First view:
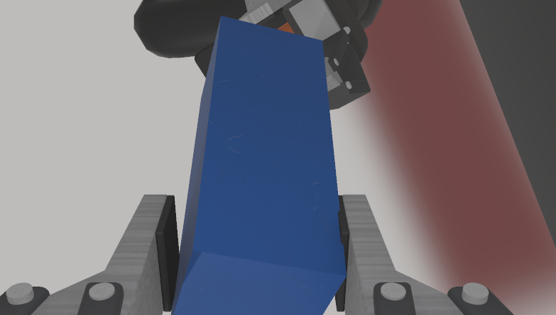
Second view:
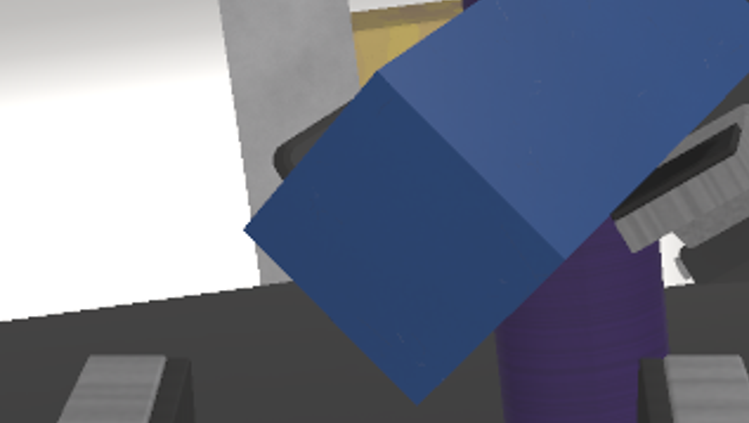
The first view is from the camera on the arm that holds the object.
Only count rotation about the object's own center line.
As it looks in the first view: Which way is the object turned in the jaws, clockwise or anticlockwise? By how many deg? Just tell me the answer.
16° clockwise
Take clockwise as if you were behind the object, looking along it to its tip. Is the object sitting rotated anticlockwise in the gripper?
no
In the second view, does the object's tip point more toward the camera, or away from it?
toward
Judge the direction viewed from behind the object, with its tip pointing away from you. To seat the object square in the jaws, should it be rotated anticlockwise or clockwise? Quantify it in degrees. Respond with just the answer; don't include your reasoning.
16° anticlockwise
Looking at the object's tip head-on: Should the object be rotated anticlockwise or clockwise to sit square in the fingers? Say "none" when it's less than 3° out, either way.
clockwise
